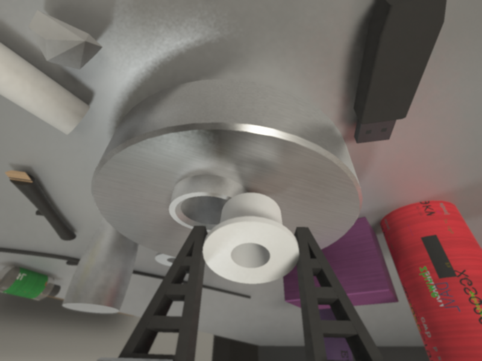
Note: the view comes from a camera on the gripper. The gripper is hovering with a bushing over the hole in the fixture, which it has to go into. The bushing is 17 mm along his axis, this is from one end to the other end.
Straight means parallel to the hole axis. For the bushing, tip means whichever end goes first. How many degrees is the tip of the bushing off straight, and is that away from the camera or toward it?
17°, away from the camera
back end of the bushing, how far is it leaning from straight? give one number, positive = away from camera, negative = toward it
-17°
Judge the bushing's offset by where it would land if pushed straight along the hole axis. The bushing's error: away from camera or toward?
Toward the camera.
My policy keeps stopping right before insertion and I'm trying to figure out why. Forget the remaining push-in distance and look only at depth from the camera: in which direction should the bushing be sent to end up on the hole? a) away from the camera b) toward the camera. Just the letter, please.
a
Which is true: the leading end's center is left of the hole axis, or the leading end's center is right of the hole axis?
Right
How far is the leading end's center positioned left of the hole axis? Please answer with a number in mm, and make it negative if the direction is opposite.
-15.4
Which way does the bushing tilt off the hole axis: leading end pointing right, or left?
Right
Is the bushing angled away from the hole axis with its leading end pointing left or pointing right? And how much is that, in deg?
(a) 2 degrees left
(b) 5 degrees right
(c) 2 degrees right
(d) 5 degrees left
c
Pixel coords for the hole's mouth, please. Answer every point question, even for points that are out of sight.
[209, 214]
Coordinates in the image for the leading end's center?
[251, 216]
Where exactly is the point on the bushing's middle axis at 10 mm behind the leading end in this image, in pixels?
[250, 237]
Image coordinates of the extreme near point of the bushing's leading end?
[254, 192]
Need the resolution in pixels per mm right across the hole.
2.6
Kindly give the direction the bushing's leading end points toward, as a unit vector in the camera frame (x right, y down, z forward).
[0.05, -0.57, 0.82]
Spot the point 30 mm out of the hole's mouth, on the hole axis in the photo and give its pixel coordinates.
[199, 299]
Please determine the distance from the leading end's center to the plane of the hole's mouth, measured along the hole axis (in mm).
3.3
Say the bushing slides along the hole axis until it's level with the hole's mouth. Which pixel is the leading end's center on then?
[251, 208]
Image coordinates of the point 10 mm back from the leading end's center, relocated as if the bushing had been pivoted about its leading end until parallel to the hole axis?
[251, 242]
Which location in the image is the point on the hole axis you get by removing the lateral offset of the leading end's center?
[208, 222]
